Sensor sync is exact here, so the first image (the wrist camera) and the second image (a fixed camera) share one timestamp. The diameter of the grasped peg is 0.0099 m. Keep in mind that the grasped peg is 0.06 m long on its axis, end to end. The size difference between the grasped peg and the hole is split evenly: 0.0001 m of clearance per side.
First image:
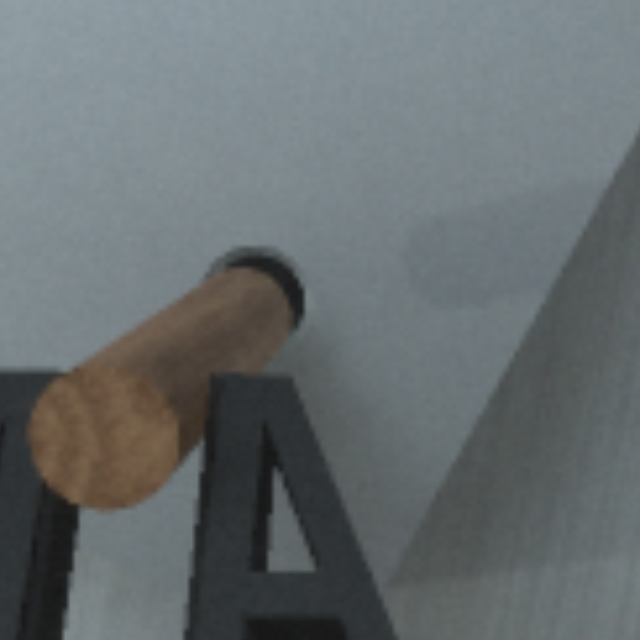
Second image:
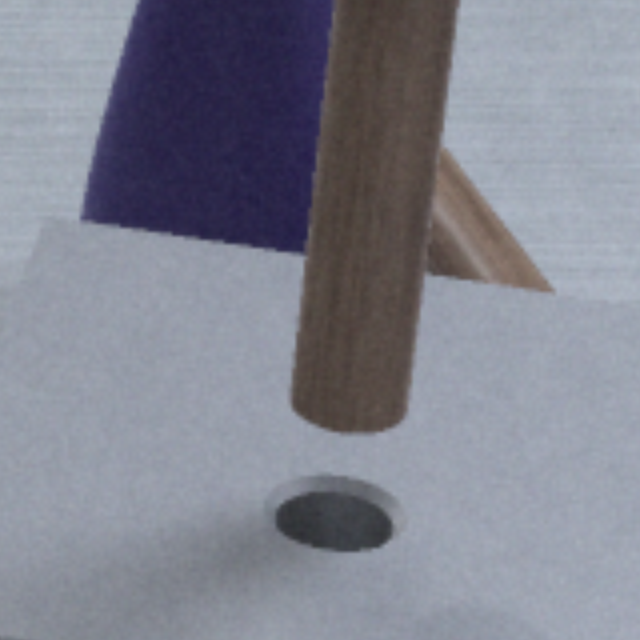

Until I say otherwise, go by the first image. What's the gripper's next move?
It's lined up and straight, so guide it straight in.
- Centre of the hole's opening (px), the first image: x=256, y=303
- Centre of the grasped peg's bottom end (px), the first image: x=241, y=316
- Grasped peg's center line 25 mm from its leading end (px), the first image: x=198, y=355
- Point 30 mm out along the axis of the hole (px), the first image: x=209, y=345
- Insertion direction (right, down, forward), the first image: [-0.03, -0.20, 0.98]
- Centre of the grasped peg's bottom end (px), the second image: x=348, y=403
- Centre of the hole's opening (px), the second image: x=335, y=512
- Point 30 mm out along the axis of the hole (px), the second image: x=373, y=198
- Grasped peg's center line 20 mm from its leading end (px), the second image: x=374, y=190
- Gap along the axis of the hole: 11 mm
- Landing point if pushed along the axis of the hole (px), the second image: x=335, y=513
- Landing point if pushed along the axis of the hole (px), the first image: x=256, y=303
